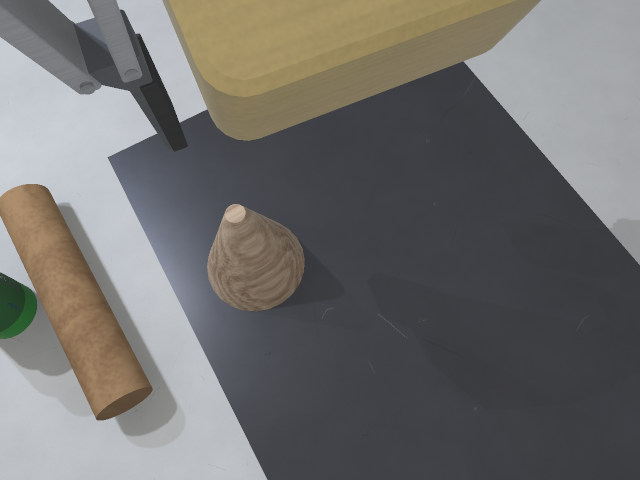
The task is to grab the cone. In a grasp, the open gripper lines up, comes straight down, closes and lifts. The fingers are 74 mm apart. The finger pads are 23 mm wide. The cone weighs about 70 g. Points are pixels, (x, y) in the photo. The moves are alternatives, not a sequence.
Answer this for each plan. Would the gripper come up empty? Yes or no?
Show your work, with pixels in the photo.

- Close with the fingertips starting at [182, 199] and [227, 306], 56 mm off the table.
Way in: clear.
The fingers overlap it by 3 mm from their tips.
They only catch its edge, so the first finger pushes it aside.
Answer: Yes

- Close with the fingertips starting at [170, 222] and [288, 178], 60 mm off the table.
Way in: clear.
The fingers overlap it by 11 mm from their tips.
They meet a corner or a slope.
That's too steep for friction to hold.
Answer: Yes
